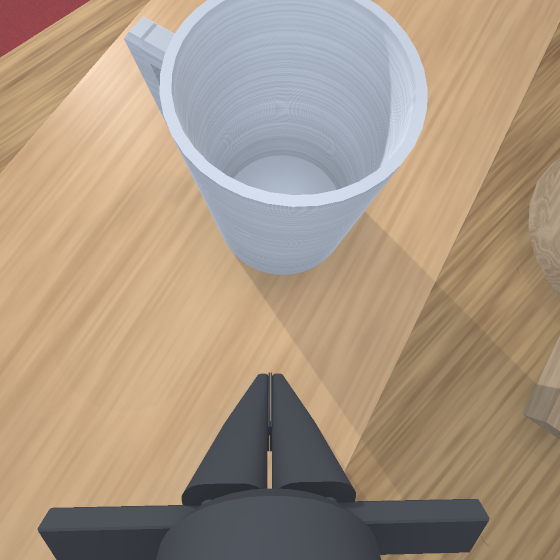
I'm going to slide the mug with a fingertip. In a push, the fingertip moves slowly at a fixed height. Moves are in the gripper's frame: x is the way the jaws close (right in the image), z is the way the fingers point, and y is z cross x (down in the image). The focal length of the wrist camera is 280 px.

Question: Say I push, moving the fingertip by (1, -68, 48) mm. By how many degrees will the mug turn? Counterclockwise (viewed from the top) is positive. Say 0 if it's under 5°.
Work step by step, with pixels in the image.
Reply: The push goes from (270, 384) to (273, 232).
In the image, it goes mostly up.
The center of mass is at (275, 171). Projected to the push's height, it's at (274, 198).
The push's line passes through the center of mass.
Pushing up, through the center of mass, slides it with almost no turn.
Answer: 0
